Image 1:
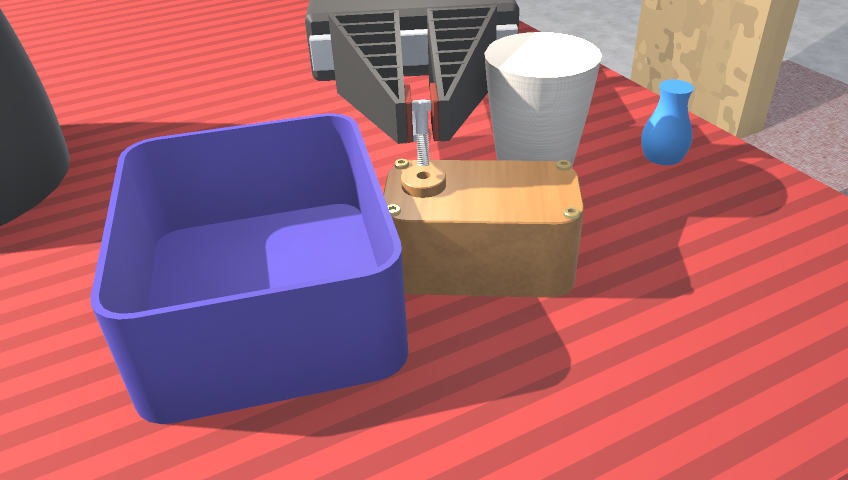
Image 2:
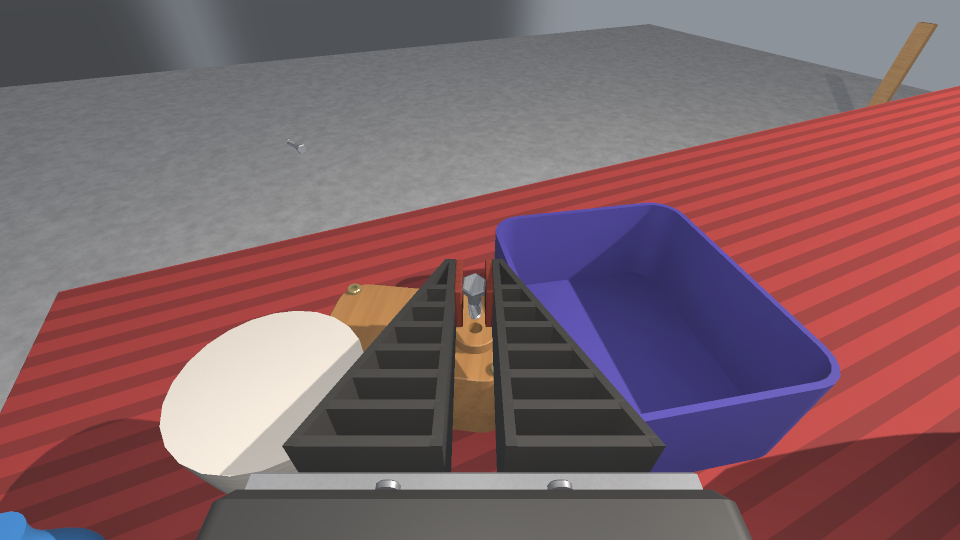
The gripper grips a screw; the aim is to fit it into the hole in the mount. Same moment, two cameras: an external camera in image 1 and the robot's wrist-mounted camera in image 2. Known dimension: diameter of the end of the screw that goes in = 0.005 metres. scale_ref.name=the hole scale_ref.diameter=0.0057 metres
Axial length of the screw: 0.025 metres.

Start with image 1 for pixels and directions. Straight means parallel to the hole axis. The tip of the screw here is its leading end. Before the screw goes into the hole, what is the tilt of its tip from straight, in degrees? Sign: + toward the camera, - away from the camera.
+20°
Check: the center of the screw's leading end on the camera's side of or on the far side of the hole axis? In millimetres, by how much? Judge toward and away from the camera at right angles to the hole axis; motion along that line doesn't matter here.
Camera's side, 1.9 mm
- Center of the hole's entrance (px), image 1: (423, 175)
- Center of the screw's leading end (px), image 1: (423, 165)
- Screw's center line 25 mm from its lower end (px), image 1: (421, 101)
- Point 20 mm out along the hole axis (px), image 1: (421, 131)
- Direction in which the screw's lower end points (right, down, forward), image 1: [0.03, 0.96, 0.29]
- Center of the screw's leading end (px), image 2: (475, 313)
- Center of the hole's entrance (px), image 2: (475, 327)
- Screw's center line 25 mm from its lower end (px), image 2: (473, 284)
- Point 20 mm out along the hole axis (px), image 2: (475, 291)
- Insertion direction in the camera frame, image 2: [0.00, 0.77, 0.64]
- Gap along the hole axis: 6.0 mm
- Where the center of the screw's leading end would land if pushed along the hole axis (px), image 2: (475, 324)
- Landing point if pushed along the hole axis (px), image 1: (424, 177)
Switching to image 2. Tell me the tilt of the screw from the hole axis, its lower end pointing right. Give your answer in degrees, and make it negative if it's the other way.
1
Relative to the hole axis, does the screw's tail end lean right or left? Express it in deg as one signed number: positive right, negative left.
-1
